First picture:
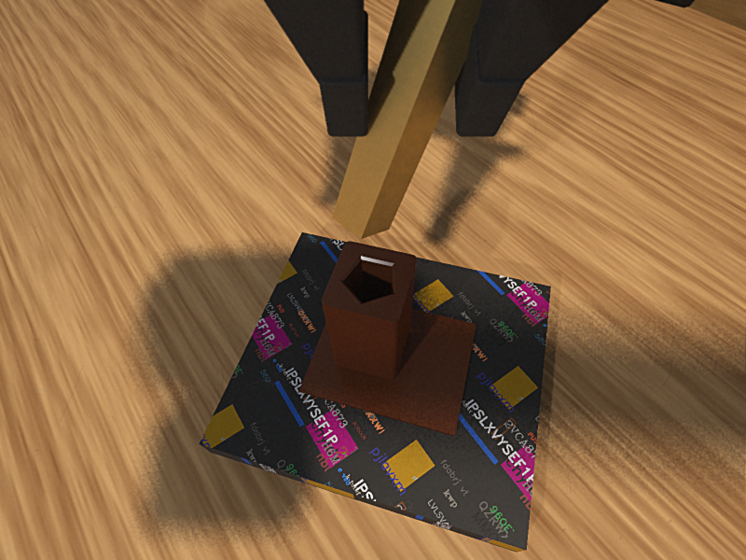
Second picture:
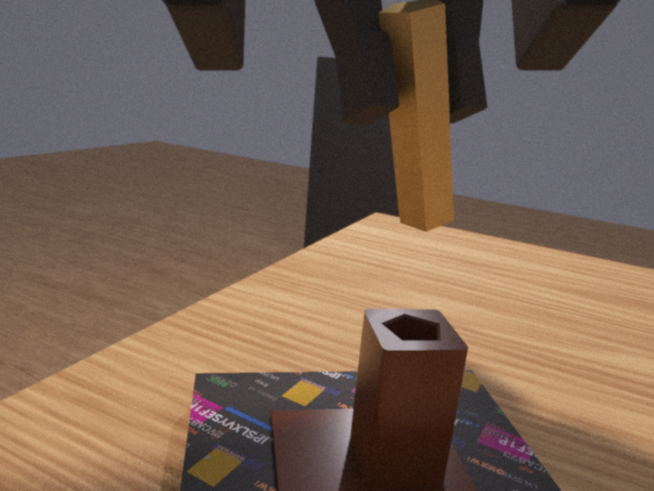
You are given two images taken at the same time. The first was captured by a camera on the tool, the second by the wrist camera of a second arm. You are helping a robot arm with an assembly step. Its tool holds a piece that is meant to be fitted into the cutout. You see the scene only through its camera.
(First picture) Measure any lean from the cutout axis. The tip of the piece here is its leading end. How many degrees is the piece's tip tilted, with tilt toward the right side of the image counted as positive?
-18.5°

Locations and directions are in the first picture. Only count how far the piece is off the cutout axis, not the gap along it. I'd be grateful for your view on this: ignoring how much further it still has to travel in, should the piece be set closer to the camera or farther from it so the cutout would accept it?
farther

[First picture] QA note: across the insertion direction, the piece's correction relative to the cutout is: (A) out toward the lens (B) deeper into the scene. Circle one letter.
B

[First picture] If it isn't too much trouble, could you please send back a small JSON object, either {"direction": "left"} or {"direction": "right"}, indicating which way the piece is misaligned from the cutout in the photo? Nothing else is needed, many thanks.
{"direction": "left"}

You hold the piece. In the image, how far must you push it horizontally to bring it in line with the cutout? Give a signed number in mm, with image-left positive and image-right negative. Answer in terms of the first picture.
-2 mm

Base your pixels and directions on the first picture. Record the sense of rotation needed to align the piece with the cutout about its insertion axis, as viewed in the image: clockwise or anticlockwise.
clockwise

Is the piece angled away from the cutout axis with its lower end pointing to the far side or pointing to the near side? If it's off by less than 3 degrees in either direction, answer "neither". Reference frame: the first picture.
Near side

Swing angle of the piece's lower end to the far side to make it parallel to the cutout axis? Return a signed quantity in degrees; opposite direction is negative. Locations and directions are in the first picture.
+5.7
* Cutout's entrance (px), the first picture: (370, 278)
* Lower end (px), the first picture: (360, 217)
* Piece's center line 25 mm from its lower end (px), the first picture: (388, 144)
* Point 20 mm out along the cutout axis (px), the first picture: (368, 244)
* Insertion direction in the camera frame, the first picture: [0.03, 0.55, 0.83]
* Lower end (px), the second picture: (426, 217)
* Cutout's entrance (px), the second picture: (413, 327)
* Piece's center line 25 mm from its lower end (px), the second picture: (421, 145)
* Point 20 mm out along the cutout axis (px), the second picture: (421, 272)
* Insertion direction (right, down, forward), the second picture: [-0.08, 0.95, 0.32]
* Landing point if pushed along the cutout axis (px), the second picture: (411, 322)
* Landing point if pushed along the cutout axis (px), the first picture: (365, 287)

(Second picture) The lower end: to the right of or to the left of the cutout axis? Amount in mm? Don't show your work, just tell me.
1 mm left
